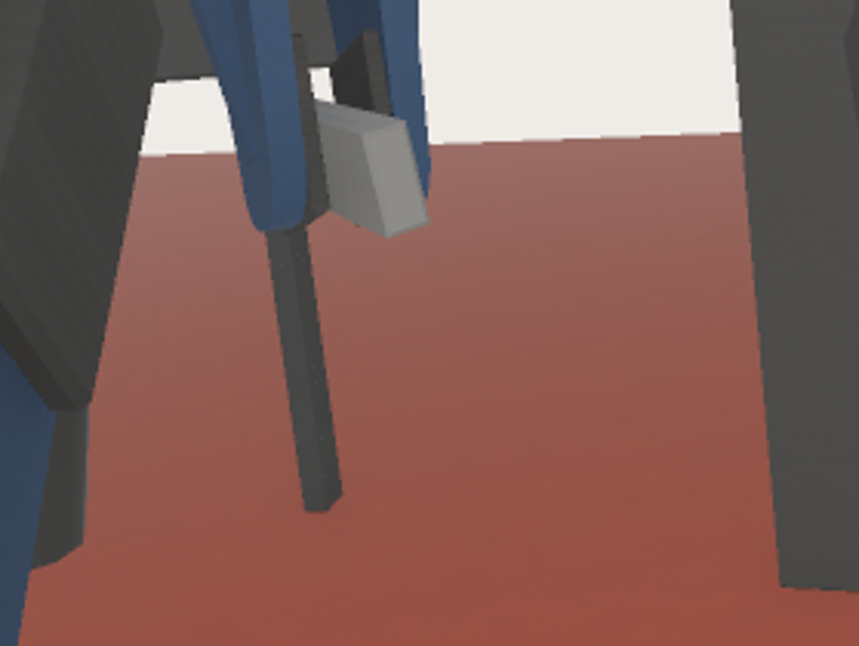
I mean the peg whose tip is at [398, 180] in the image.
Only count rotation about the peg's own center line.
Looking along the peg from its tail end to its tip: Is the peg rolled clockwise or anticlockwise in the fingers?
clockwise
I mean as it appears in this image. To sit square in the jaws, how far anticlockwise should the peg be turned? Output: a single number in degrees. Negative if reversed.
-11
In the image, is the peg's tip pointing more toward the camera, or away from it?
toward
